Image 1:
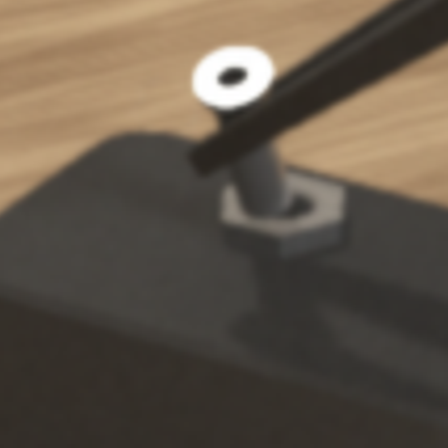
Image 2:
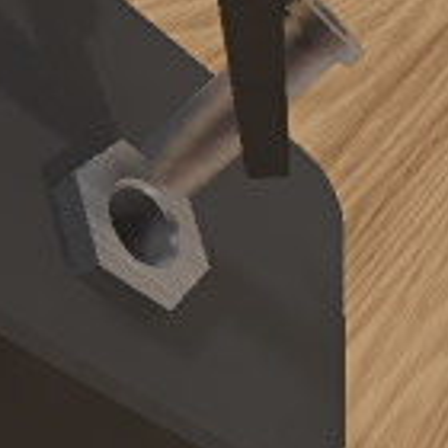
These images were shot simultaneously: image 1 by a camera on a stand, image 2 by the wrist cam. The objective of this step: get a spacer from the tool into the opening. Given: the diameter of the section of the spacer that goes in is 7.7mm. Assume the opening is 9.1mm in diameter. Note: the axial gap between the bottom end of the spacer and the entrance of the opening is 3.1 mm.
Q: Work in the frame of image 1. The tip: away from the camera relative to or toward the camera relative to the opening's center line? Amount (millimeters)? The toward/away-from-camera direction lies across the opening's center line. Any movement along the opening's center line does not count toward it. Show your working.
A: Image 1: tip at (264, 199), opening at (282, 203)
Image 2: tip at (167, 170), opening at (145, 222)
Let g be the gap along the axis, d the offset away from image 1's camera, and s the offset to the right in image 1
s ≈ -2.6 mm
In image 1 it looks 0.5 mm out along the axis: 0.89 g + 0.46 d = 0.5
In image 2 it looks -3.6 mm across the axis (down is positive): 0.94 d - 0.33 s = -3.6
Solving: g = 3.0 mm, d = -4.7 mm
Answer: Toward, 4.7 mm
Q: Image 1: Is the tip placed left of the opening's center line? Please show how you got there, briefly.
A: Tip at (264, 199), opening at (282, 203)
Gap along the axis ≈ 3.1 mm
Pushed straight in, it lands at (265, 219)
Its miss has a component of 18.1 px left
Scale that way ≈ 7.0 px/mm
Offset = 18.1 / 7.0 = 2.6 mm
Answer: Yes
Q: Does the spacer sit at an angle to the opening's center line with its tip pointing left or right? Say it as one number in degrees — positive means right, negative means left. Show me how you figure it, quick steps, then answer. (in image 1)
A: Tip at (264, 199)
20 mm back along its center line: (237, 96)
If it were straight, that would be at (261, 69)
The difference has a component of 24.3 px left
At about 7.19 px/mm, that's 24.3 / 7.19 = 3.4 mm
Its rear end leans asin(3.4 / 20) = 10° that way, so its tip points right
Answer: 10
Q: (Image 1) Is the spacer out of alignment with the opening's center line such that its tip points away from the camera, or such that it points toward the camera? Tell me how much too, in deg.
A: Away, 17°
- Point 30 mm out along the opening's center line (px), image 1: (278, 8)
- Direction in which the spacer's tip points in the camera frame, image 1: [0.20, 0.59, 0.78]
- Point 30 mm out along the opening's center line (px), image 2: (373, 92)
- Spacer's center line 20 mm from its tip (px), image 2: (303, 43)
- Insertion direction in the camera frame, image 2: [-0.77, 0.45, 0.45]
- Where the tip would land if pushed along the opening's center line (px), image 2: (148, 182)
